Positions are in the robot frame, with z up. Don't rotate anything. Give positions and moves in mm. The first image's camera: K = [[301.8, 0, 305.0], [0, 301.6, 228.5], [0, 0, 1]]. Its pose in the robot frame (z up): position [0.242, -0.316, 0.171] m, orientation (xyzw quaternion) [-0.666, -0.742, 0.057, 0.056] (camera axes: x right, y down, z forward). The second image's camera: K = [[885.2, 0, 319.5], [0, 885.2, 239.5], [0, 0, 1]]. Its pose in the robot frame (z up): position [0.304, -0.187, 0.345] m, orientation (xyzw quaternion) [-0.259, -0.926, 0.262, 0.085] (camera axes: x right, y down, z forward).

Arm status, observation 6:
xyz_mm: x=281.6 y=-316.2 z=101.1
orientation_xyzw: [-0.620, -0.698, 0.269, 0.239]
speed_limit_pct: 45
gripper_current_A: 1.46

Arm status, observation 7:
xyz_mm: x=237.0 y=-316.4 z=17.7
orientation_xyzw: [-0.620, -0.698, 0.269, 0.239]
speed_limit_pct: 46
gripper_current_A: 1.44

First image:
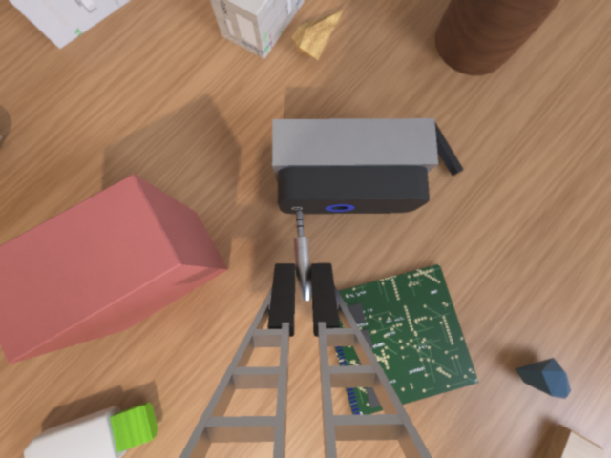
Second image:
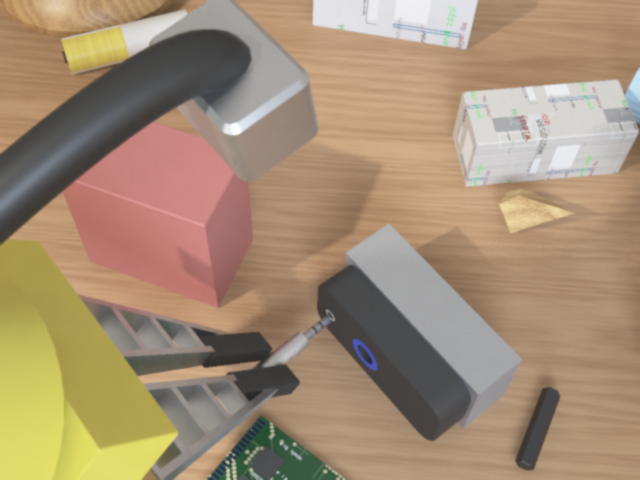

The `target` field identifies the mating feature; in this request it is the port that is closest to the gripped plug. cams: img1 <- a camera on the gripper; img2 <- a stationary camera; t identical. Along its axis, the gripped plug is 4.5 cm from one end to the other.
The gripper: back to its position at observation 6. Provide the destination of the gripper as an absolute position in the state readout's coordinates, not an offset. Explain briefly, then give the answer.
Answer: Now at x=237.0 y=-316.4 z=17.7
Move by x=44.6 y=0.2 z=83.4
x: 237.0 + 44.6 = 281.6
y: -316.4 + 0.2 = -316.2
z: 17.7 + 83.4 = 101.1
Answer: x=281.6 y=-316.2 z=101.1
